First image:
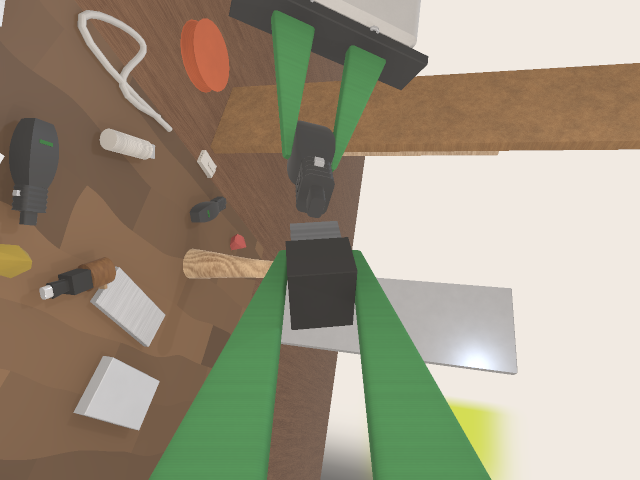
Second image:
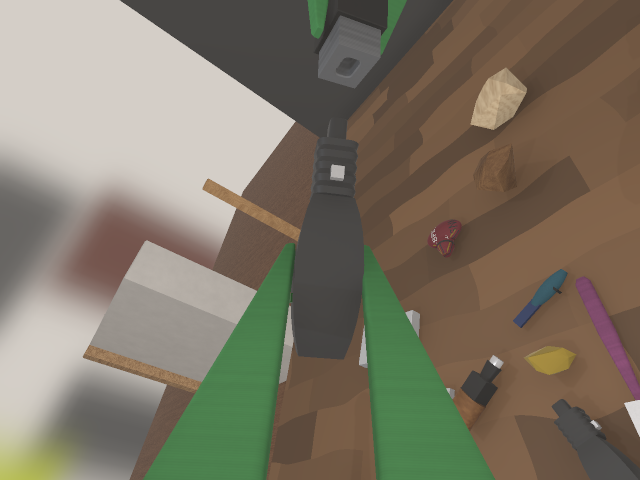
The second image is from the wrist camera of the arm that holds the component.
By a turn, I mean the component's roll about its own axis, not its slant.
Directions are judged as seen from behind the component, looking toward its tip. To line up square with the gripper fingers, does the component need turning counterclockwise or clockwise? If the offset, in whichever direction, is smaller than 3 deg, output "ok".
counterclockwise

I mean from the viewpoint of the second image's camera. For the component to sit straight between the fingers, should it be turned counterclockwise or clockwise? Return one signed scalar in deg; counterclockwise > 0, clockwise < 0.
8

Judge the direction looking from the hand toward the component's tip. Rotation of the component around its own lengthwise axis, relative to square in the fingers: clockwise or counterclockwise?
clockwise
